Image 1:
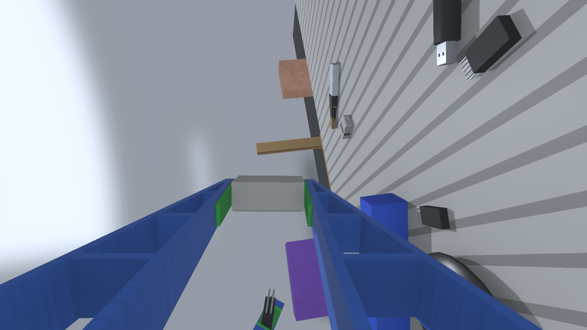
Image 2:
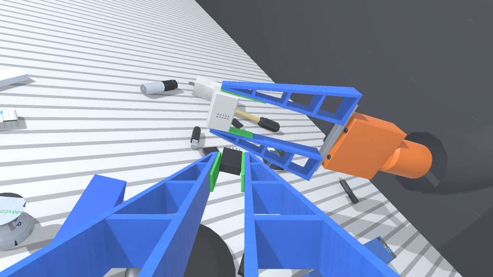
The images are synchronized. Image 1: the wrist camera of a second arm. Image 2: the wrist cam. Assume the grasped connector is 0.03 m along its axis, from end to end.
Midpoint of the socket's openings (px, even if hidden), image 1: (274, 207)
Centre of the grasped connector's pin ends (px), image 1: (271, 296)
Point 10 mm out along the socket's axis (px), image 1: (274, 224)
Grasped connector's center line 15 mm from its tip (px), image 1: (267, 317)
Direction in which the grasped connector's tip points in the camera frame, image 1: [0.16, -0.95, -0.28]
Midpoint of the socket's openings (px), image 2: (223, 116)
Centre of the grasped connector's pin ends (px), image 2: (232, 148)
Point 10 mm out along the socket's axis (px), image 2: (223, 122)
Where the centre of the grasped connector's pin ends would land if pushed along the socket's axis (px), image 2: (228, 116)
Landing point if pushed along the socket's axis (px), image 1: (271, 209)

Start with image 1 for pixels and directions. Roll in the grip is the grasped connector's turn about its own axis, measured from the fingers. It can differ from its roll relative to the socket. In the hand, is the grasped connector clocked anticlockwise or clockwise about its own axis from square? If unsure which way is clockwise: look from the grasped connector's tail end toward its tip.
Clockwise

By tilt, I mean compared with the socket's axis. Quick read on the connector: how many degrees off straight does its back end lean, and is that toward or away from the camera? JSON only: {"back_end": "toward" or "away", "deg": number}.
{"back_end": "away", "deg": 10}

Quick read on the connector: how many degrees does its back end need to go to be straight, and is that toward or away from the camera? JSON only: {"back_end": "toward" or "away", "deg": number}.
{"back_end": "toward", "deg": 10}

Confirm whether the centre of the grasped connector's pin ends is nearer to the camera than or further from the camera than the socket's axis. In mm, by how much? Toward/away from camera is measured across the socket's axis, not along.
5 mm nearer
